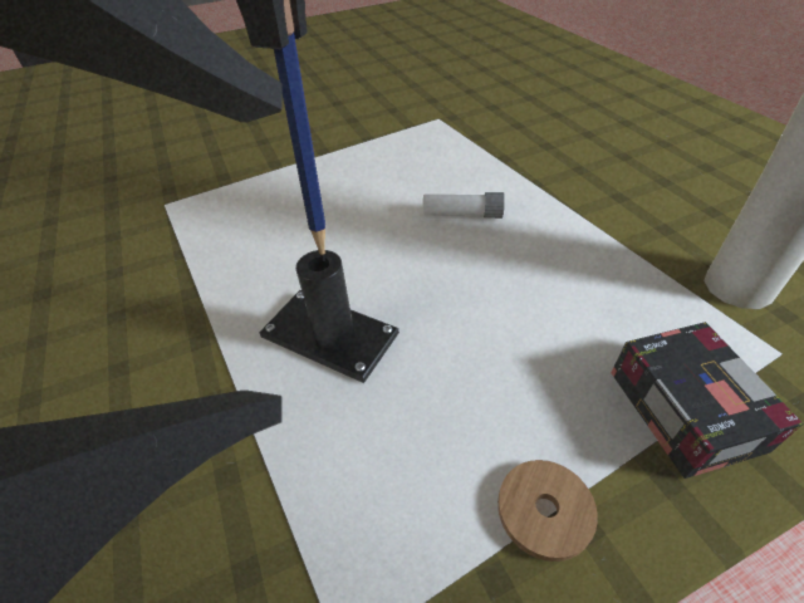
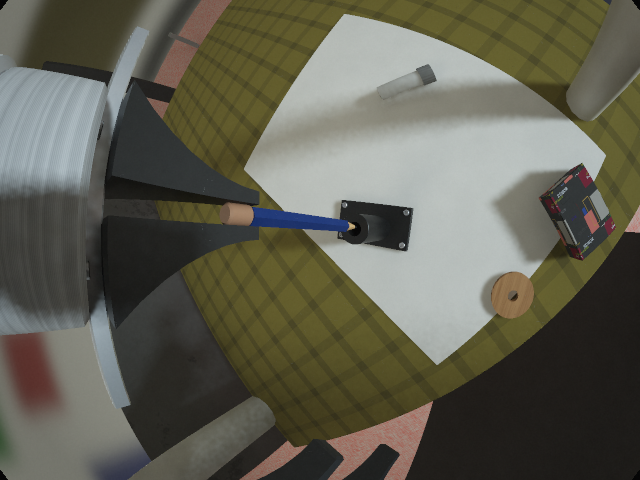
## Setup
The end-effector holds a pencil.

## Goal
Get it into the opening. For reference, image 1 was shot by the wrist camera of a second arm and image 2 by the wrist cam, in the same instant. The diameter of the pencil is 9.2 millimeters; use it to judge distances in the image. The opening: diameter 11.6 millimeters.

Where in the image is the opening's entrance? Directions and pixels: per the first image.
x=318, y=264

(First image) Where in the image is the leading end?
x=323, y=261

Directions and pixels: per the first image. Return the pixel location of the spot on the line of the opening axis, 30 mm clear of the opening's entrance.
x=308, y=218

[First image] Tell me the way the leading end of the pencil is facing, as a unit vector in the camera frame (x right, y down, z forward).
[0.03, 0.73, 0.69]

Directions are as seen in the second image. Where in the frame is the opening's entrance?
x=354, y=229

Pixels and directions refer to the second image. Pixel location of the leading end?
x=356, y=227

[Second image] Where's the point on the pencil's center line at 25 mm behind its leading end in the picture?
x=341, y=225

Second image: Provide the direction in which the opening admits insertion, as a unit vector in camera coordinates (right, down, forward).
[0.53, -0.05, 0.84]

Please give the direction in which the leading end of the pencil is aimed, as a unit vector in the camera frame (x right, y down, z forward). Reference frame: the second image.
[0.54, 0.00, 0.84]

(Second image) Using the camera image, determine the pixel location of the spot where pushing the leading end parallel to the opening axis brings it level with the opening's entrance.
x=357, y=227

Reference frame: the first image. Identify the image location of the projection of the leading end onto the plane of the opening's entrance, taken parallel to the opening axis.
x=324, y=263

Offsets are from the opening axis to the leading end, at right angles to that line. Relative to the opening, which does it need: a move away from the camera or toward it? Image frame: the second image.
away

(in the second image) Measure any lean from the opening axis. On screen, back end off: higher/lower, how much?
Higher, 3°

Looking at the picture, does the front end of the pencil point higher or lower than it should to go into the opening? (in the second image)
lower
